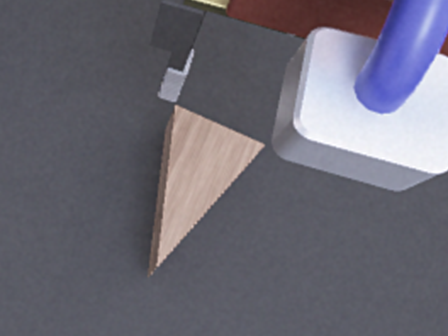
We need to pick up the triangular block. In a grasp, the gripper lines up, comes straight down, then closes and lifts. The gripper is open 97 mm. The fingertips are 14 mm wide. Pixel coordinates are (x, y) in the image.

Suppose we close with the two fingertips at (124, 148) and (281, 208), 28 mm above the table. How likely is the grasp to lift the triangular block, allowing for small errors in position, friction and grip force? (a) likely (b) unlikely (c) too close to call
a
